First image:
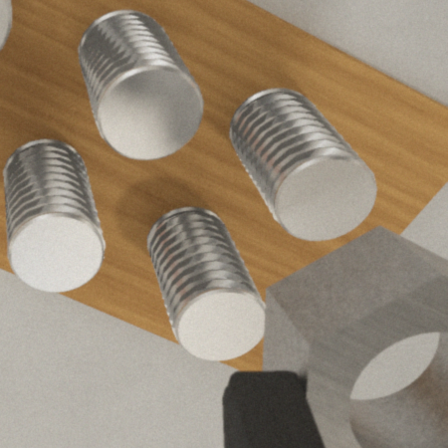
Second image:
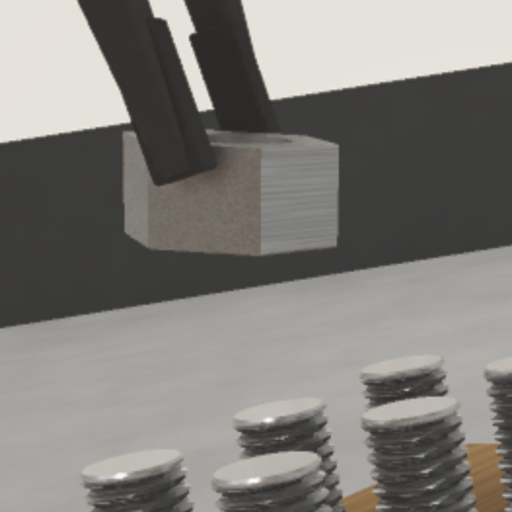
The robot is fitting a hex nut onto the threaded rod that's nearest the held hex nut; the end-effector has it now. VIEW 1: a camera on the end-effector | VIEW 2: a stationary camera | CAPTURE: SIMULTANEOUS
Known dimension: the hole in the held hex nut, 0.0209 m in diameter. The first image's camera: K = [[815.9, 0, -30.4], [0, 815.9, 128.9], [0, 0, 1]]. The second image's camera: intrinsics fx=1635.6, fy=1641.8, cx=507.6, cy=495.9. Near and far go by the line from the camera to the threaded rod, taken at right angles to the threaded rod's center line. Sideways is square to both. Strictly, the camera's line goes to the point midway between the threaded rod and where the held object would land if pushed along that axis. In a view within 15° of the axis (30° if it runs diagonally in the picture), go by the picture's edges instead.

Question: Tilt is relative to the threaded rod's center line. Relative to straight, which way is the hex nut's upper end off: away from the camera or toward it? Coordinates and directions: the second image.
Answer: Its upper end is off toward the camera.

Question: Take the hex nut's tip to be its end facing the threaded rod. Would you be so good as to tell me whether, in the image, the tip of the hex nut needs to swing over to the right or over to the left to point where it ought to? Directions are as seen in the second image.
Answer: It needs to swing 11° over to the right.

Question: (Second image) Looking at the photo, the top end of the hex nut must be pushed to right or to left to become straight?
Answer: left

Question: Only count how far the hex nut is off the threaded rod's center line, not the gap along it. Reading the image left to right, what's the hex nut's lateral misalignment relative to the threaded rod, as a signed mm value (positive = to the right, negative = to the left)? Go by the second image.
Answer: +1.4 mm

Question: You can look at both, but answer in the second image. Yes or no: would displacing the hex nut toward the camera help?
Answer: Yes

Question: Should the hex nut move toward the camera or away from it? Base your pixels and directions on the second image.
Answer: toward
